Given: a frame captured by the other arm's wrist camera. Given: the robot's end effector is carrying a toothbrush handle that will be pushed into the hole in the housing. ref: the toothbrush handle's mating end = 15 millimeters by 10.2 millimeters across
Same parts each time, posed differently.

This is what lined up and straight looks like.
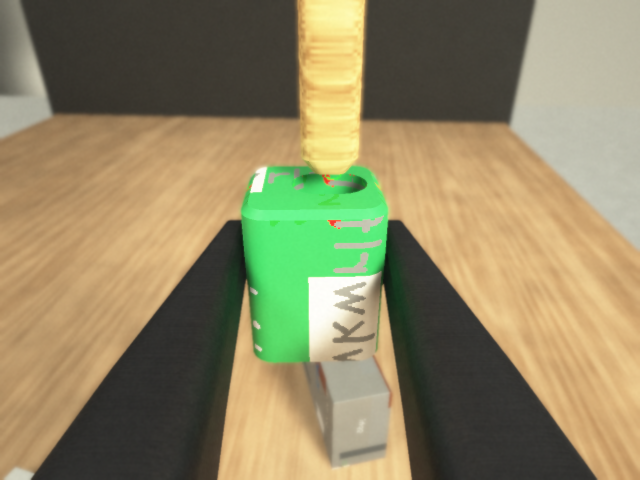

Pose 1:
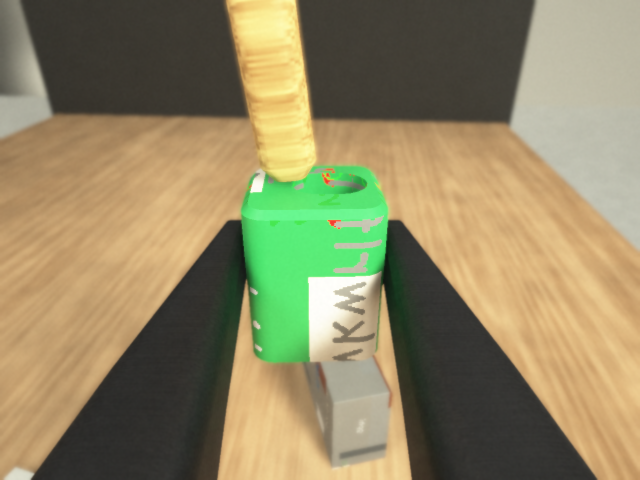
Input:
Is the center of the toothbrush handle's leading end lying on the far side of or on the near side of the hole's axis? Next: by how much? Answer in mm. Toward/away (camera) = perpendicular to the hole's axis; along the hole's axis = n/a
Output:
0.4 mm to the far side
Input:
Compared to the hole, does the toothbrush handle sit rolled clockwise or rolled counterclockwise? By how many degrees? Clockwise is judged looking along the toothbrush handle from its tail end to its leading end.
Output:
4° clockwise
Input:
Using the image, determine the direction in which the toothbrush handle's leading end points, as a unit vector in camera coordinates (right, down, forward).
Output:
[0.12, 0.85, 0.51]
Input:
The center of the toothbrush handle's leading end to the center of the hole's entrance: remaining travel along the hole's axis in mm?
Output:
1.8 mm

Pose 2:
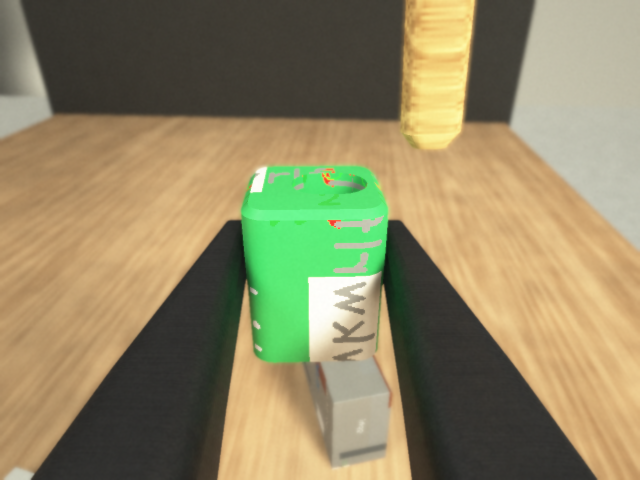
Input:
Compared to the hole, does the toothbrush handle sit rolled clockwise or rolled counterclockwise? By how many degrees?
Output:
2° clockwise
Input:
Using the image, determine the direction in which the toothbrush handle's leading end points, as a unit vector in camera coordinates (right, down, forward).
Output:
[0.04, 0.88, 0.47]
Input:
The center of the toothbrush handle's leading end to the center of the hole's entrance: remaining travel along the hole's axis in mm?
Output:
10.4 mm

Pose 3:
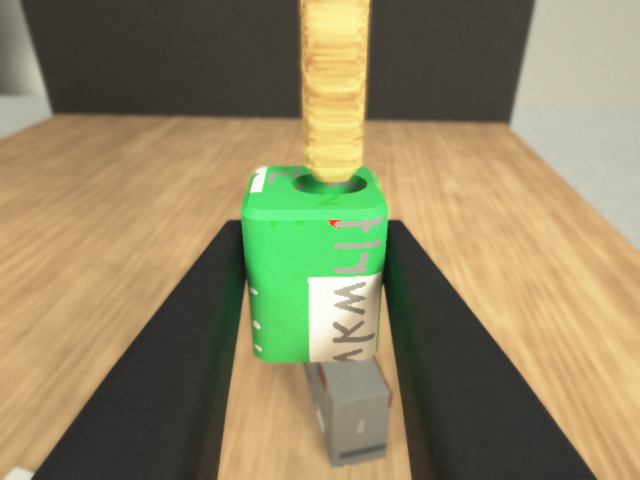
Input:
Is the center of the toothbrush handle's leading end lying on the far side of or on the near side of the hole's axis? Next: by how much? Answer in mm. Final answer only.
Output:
2.4 mm to the near side
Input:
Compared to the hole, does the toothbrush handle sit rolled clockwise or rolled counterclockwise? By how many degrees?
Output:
1° clockwise
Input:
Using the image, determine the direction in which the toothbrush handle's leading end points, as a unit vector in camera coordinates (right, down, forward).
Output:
[0.00, 0.88, 0.47]
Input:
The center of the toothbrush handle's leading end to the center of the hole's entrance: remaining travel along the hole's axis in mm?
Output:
2.3 mm

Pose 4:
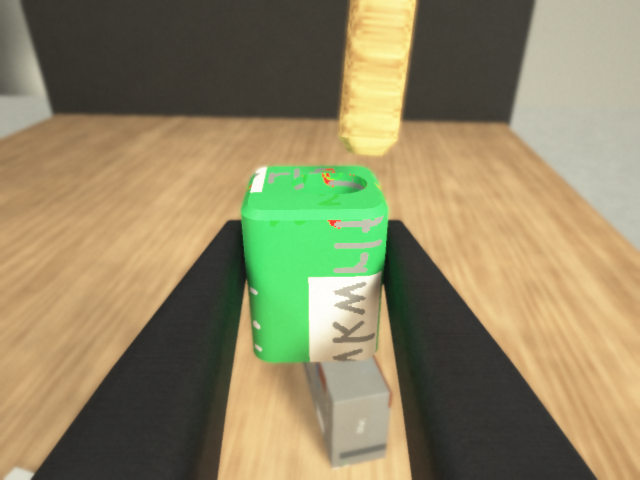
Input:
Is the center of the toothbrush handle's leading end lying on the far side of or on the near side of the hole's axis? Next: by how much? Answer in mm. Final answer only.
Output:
1.3 mm to the near side
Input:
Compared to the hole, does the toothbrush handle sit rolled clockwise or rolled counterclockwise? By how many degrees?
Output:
2° counterclockwise
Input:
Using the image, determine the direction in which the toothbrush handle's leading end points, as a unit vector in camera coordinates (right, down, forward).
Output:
[-0.08, 0.94, 0.34]
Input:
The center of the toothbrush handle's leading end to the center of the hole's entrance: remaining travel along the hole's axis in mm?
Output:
8.8 mm

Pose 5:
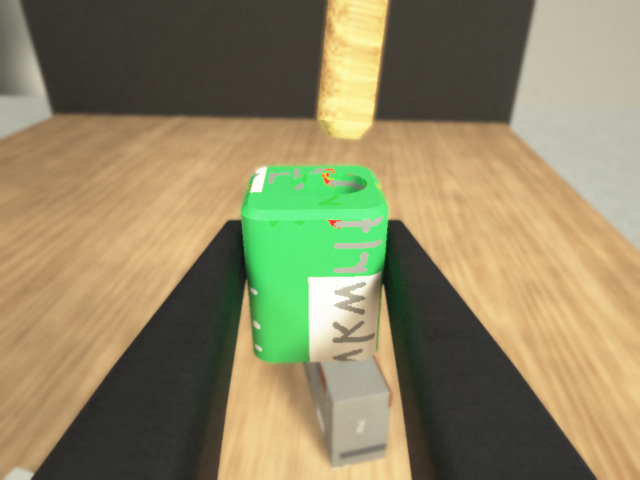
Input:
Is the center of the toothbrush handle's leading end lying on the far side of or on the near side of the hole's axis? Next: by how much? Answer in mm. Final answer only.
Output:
4.6 mm to the far side
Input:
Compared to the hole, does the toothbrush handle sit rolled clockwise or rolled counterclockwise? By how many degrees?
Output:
22° counterclockwise
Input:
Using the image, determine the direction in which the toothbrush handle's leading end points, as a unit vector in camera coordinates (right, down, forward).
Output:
[-0.10, 0.96, 0.28]
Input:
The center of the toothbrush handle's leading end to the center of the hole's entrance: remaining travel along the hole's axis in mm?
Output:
11.1 mm

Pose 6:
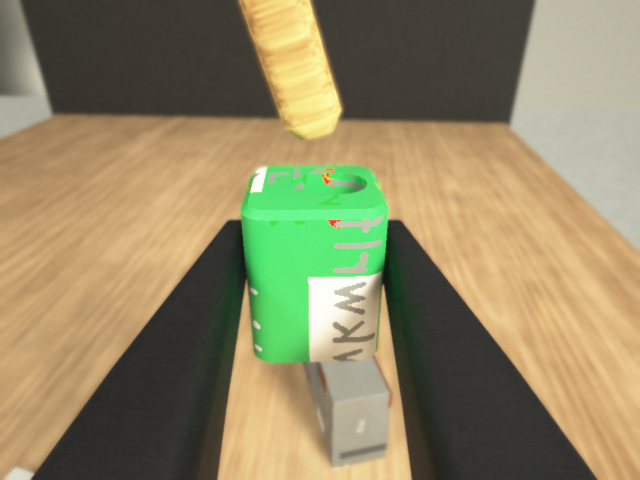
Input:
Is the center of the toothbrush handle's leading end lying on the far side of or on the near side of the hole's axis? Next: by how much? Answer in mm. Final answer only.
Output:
0.2 mm to the near side
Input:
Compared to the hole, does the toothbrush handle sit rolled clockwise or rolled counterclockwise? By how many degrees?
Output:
2° clockwise
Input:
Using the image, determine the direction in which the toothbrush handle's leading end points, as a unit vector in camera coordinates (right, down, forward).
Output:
[0.30, 0.83, 0.47]
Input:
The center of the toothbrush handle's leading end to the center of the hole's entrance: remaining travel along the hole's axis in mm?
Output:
13.3 mm

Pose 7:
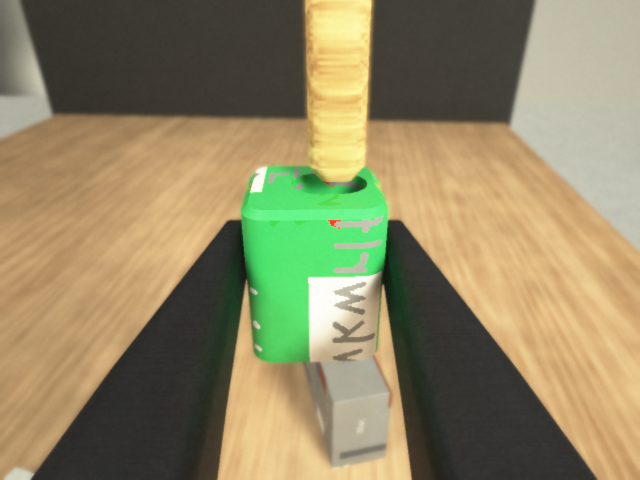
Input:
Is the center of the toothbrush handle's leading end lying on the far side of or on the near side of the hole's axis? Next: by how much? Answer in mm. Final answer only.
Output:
1.4 mm to the far side
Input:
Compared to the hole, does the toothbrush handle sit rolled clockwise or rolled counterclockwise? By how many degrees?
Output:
0°
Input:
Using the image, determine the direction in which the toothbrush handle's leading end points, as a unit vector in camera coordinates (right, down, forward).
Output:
[0.01, 0.88, 0.47]
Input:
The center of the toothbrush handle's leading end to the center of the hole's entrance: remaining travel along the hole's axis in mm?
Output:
0.9 mm
